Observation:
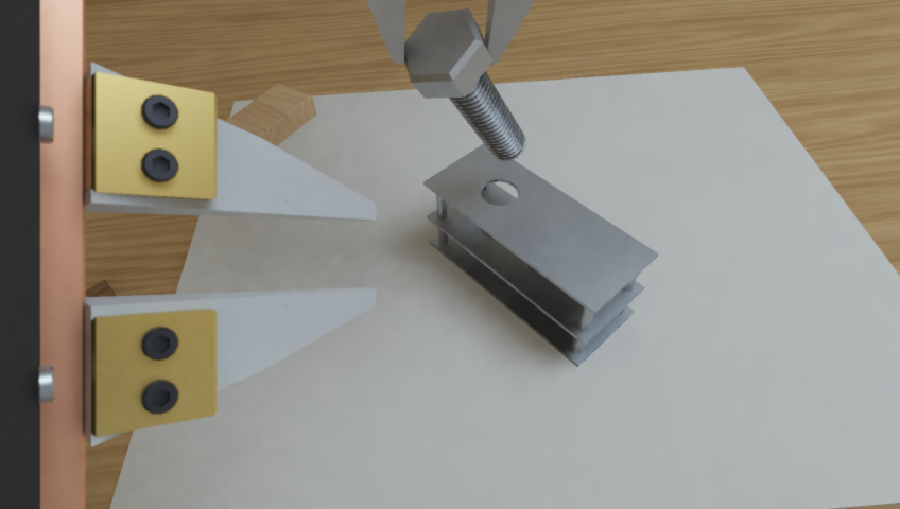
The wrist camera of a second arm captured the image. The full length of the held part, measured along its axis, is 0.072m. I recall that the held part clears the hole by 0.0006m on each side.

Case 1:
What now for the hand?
Swing the held part's tail end 20° right and 24° away from the camera, pivoting on its leading end. Shift the held part 3 mm left and 2 mm towards the camera. Then slide it straight in.
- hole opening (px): (499, 192)
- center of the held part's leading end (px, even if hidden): (508, 145)
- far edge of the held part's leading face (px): (507, 130)
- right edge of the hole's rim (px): (518, 193)
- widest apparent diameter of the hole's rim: 38 px
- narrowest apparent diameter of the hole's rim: 26 px
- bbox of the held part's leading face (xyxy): [492, 129, 525, 160]
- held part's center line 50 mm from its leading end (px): (464, 80)
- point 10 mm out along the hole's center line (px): (500, 175)
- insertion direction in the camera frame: [0.03, 0.63, 0.77]
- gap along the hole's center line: 26 mm
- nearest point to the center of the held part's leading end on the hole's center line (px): (501, 148)
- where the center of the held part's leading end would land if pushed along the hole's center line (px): (505, 189)
